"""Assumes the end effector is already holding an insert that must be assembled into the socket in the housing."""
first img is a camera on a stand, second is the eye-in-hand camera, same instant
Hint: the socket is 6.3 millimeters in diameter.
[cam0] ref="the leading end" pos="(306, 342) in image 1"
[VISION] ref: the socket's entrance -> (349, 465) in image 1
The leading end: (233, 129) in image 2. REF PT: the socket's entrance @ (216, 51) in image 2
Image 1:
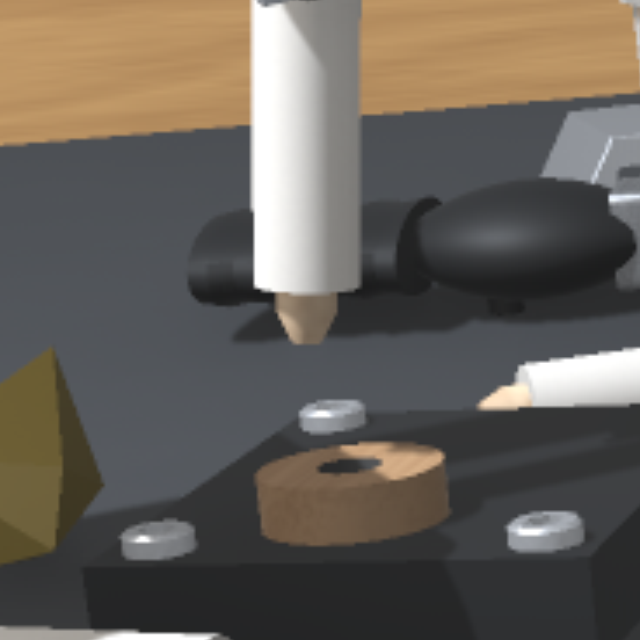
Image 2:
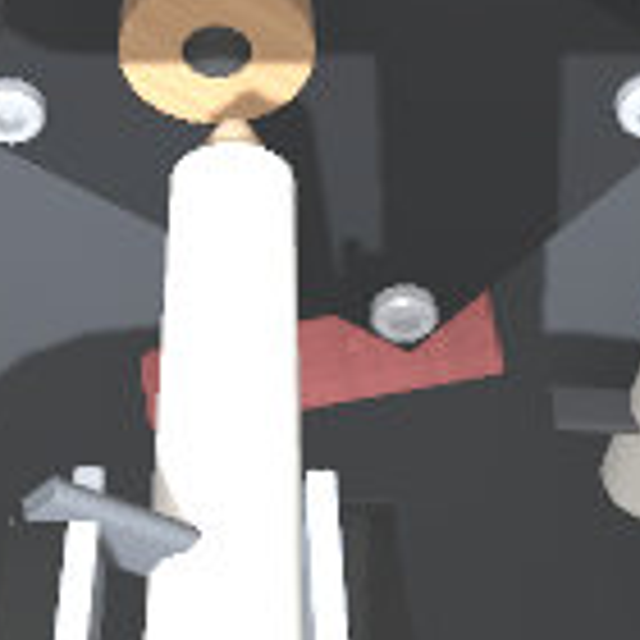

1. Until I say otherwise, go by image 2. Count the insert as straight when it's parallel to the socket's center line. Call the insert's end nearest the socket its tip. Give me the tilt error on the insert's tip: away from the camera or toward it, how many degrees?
Toward the camera, 7°
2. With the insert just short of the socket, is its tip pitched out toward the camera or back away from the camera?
Out toward the camera
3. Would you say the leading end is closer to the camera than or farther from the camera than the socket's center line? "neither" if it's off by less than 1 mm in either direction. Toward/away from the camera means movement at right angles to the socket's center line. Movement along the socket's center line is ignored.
closer
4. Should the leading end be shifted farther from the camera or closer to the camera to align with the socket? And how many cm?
farther, 0.2 cm
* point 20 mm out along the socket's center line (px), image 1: (325, 254)
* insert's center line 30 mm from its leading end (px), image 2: (227, 495)
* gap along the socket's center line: 1.2 cm
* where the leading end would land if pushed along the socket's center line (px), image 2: (233, 32)
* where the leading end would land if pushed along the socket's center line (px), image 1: (321, 466)
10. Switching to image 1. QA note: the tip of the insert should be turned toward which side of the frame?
Right
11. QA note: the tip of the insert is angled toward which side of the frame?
Left
